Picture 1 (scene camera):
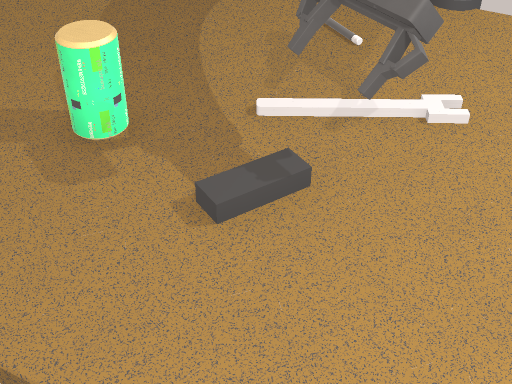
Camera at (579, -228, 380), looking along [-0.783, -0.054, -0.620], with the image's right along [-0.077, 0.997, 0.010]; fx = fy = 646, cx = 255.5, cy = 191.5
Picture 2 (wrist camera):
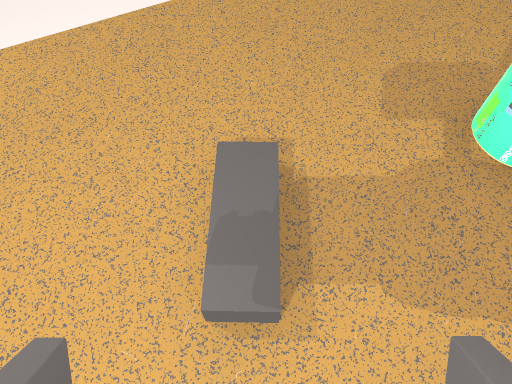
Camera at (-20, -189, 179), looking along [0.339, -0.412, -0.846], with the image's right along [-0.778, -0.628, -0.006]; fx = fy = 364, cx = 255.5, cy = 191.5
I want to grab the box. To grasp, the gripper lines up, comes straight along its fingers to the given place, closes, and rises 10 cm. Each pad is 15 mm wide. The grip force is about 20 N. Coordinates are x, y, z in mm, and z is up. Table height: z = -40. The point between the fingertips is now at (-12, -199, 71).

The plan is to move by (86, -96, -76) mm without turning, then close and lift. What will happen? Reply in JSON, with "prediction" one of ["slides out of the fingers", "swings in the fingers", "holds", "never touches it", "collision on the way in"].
{"prediction": "never touches it"}

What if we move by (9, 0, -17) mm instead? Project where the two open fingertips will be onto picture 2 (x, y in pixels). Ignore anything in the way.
(74, 348) and (396, 347)

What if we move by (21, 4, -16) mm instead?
(40, 335) and (358, 334)

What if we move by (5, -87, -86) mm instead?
(256, 247) and (435, 247)

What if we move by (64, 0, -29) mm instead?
(5, 262) and (262, 261)

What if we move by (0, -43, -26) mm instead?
(193, 275) and (464, 274)
